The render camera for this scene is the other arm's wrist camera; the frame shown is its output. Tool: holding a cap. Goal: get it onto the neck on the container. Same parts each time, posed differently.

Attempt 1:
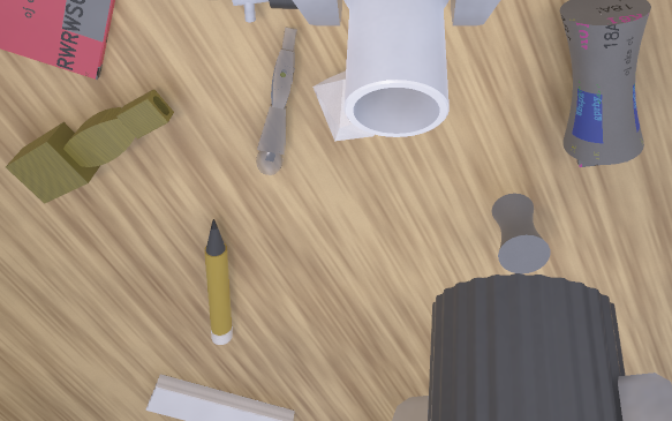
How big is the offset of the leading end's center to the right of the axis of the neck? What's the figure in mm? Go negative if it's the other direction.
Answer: +14

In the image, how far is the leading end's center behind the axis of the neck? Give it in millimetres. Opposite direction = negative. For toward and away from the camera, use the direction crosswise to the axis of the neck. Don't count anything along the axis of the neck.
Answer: +6
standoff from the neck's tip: 24 mm

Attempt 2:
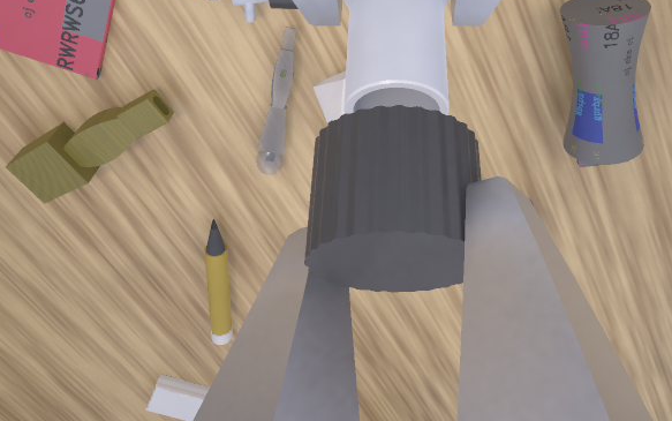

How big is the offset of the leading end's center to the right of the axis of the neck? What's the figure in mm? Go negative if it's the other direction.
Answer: 0

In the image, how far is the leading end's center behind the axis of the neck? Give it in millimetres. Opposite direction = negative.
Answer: 0
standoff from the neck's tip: 5 mm

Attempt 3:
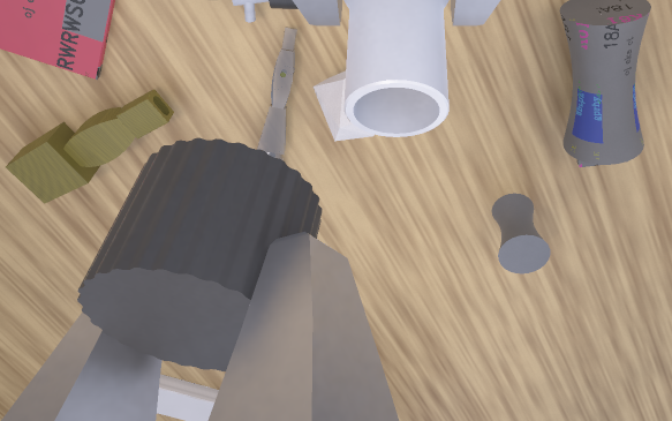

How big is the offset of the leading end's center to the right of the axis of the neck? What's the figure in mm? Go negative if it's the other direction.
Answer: -19

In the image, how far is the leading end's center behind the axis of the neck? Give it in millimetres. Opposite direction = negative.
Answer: -1
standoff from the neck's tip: 14 mm

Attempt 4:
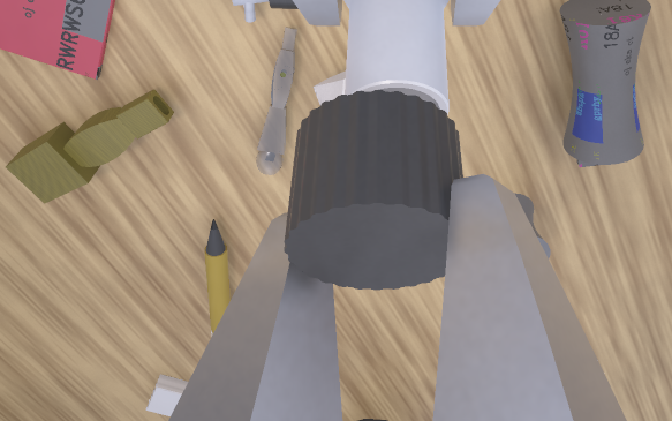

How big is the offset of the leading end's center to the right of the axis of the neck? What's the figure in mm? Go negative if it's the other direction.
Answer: -2
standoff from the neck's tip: 5 mm

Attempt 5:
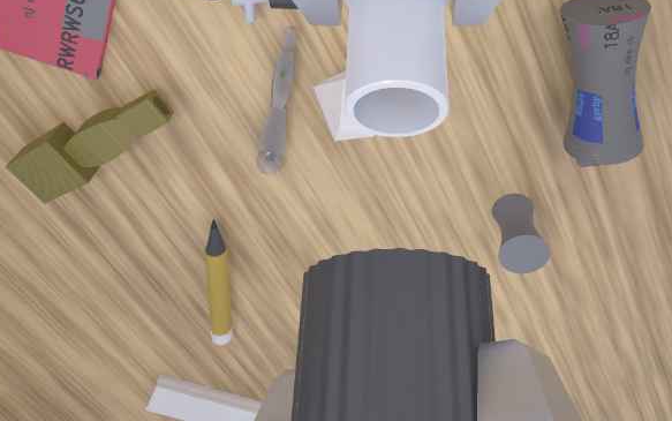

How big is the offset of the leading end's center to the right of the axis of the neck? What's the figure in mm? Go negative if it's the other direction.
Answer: 0

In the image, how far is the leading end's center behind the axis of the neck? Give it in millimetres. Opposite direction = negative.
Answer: 0
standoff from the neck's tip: 22 mm

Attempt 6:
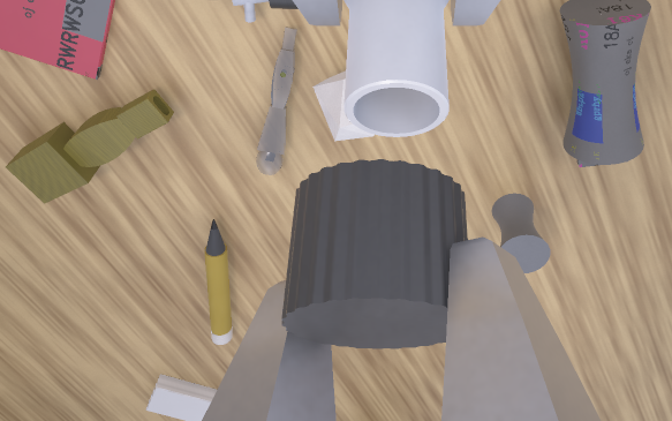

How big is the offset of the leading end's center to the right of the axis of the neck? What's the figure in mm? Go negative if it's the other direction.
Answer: -2

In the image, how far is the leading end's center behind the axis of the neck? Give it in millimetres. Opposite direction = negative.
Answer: +1
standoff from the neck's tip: 12 mm

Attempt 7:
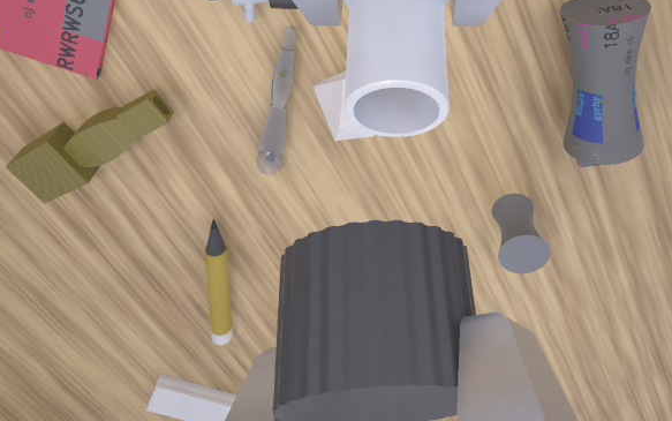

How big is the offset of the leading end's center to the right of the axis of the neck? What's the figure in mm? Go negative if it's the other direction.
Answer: -2

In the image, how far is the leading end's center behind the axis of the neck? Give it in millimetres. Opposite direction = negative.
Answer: -1
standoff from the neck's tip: 20 mm

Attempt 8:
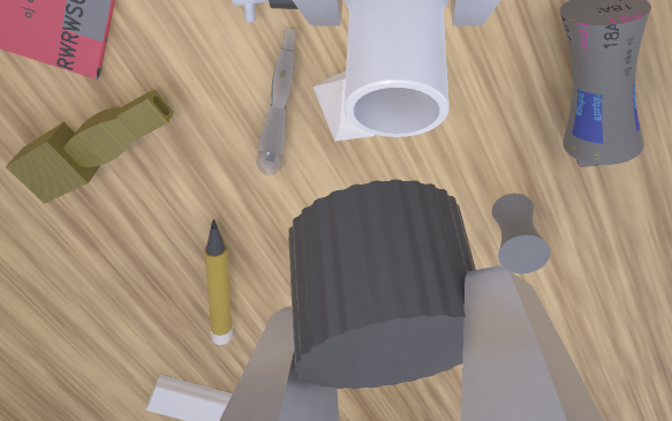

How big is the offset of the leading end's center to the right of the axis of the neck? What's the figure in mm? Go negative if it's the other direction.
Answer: -2

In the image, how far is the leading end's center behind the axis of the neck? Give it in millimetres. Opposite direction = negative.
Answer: +2
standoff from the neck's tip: 15 mm
